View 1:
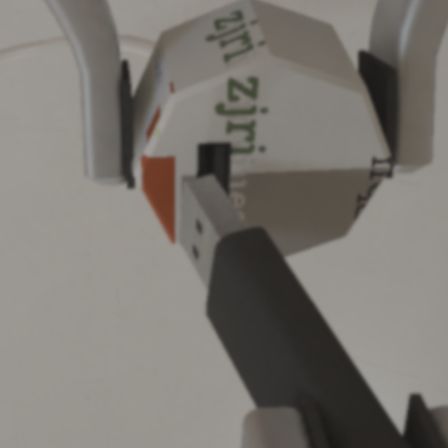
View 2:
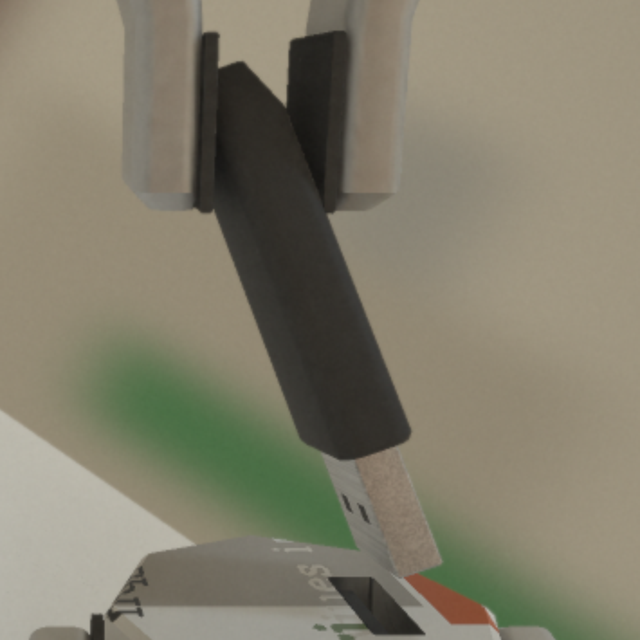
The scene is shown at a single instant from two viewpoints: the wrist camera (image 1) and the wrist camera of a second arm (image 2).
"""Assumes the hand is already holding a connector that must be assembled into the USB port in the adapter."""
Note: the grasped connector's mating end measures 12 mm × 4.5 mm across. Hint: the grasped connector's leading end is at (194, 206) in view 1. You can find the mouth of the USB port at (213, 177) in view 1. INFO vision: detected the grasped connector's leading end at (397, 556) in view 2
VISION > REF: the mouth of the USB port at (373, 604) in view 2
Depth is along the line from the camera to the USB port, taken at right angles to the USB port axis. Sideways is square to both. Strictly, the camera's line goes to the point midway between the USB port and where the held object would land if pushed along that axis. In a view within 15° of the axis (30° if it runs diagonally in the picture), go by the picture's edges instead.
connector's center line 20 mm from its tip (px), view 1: (262, 319)
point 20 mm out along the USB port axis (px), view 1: (233, 274)
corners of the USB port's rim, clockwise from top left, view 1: (197, 142), (231, 141), (229, 210), (196, 211)
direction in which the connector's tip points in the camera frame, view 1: [-0.34, -0.59, 0.73]
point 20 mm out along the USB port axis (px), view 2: (378, 402)
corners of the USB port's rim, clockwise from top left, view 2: (325, 576), (372, 576), (427, 635), (373, 635)
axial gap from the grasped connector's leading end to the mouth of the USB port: 4 mm
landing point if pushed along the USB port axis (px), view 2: (396, 595)
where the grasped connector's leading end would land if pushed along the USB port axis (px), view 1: (191, 189)
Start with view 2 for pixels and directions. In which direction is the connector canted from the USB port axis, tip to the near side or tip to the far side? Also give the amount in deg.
near side, 1 degree
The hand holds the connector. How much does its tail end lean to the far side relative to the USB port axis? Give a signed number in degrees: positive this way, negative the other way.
1
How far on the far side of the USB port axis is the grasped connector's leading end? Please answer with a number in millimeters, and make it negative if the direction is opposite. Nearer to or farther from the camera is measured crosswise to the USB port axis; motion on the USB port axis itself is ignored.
3
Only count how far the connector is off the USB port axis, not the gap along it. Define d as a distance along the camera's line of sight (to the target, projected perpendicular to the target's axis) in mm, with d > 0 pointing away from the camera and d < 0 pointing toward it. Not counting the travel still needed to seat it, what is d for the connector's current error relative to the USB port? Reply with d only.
3
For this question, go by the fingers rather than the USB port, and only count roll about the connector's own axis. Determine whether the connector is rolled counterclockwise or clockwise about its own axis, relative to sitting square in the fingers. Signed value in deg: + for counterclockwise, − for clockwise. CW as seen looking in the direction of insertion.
-2
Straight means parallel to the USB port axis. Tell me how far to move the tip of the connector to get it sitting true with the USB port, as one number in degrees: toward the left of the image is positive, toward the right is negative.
22°
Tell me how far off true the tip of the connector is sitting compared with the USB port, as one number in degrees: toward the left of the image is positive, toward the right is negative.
-22°
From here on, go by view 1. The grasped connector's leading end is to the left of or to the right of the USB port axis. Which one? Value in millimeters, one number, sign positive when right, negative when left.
-3
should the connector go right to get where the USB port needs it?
yes
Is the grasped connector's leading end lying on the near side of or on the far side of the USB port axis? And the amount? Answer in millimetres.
far side, 1 mm
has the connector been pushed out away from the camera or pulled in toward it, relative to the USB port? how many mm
pushed out away from the camera, 1 mm
